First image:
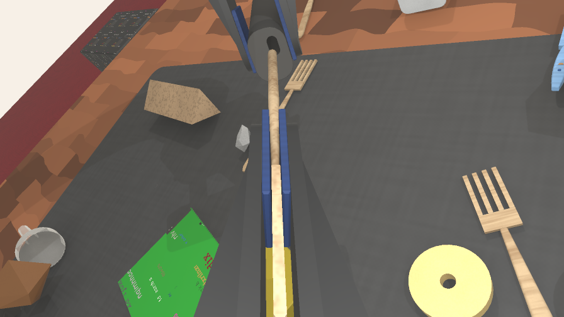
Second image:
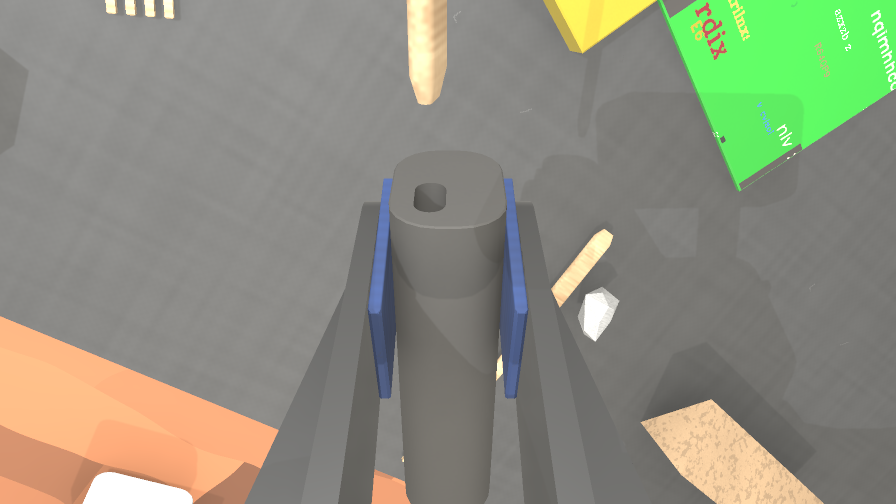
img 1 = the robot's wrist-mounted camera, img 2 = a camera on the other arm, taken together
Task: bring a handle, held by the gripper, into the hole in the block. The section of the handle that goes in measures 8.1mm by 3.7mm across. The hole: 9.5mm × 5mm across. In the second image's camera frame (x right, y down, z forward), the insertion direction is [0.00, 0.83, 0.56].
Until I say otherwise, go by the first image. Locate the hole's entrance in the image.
[273, 45]

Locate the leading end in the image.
[272, 55]

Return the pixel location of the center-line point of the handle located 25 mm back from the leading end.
[273, 79]

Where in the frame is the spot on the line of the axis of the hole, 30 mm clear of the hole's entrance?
[274, 71]

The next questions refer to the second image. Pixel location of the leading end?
[428, 98]

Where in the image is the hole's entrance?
[430, 196]

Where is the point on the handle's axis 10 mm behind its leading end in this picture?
[427, 24]

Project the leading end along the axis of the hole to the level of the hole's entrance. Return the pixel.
[430, 202]

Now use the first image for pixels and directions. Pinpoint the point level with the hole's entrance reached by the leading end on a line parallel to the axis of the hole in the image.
[271, 42]

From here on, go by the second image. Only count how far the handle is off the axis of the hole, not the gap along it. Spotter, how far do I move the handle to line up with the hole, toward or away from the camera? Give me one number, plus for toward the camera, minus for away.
-1.9 mm

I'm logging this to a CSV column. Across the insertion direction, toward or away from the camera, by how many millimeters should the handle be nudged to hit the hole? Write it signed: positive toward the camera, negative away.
-1.9

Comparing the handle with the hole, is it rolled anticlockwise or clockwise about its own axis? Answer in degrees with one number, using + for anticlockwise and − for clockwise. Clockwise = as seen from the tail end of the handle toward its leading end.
-18
